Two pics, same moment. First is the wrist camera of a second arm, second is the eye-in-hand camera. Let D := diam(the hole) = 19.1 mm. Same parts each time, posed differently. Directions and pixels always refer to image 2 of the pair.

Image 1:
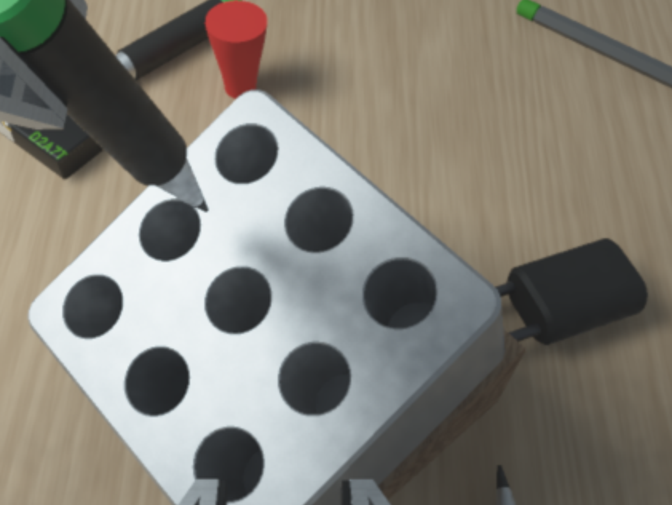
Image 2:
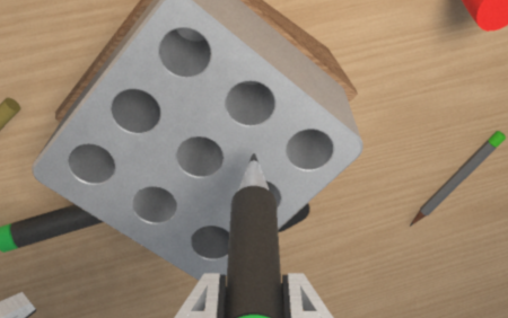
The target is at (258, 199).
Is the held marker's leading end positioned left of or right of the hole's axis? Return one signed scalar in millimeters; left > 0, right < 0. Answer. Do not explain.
+1.8
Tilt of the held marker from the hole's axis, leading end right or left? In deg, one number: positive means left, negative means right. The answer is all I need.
0.0
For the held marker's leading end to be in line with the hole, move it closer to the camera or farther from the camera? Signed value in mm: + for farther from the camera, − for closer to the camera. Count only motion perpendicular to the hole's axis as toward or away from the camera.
+28.9
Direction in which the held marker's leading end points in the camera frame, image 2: [0.00, -0.50, 0.87]

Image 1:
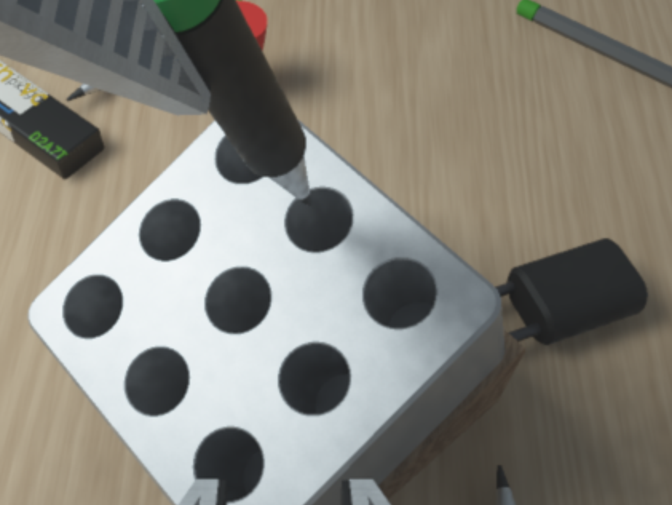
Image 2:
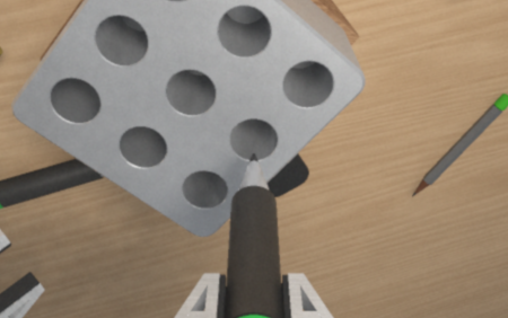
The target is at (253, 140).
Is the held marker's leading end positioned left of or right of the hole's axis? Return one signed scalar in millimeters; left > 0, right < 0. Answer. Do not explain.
0.0
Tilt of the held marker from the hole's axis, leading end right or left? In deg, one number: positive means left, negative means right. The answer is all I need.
0.0
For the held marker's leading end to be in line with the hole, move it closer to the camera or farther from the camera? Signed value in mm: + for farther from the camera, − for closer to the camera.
0.0
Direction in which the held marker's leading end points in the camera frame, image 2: [0.00, -0.50, 0.87]

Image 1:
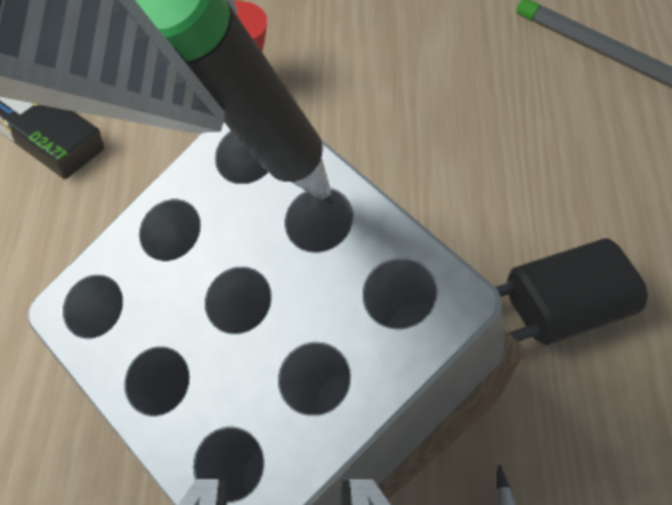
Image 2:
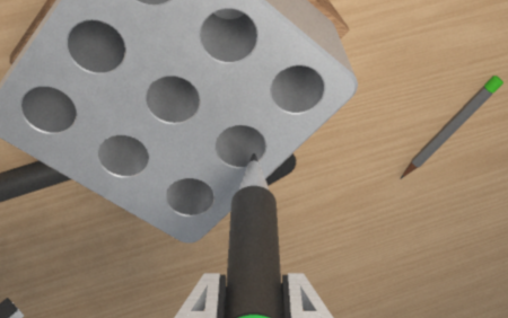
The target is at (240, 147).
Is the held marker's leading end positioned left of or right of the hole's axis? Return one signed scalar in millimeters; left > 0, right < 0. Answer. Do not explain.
-4.9
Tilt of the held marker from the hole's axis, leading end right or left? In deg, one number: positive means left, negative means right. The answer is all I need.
-1.9
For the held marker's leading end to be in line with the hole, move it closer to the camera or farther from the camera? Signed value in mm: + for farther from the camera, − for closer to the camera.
-3.5
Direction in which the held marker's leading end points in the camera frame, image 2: [0.00, -0.50, 0.87]

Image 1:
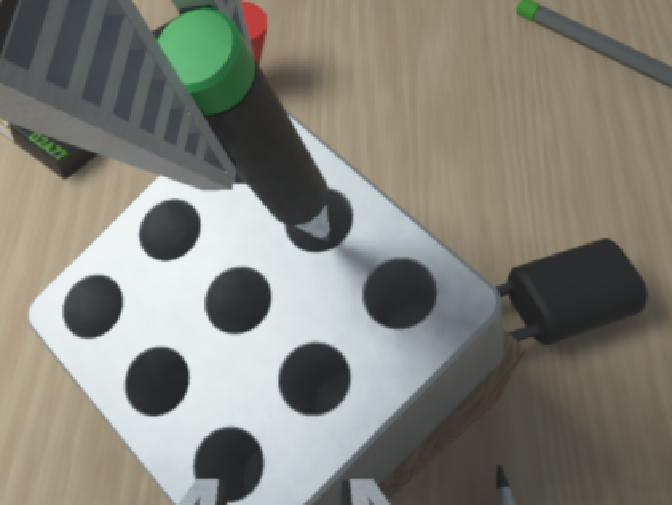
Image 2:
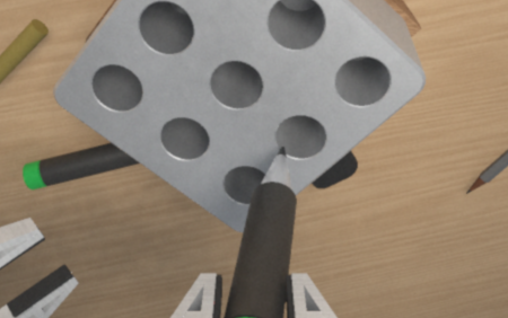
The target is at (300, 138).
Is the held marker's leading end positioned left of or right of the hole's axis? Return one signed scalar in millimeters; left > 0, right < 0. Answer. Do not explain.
+6.5
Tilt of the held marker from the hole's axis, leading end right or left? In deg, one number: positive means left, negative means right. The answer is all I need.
-2.0
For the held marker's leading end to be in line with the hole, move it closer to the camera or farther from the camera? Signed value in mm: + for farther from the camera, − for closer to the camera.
-3.9
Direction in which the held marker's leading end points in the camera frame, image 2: [0.13, -0.53, 0.84]
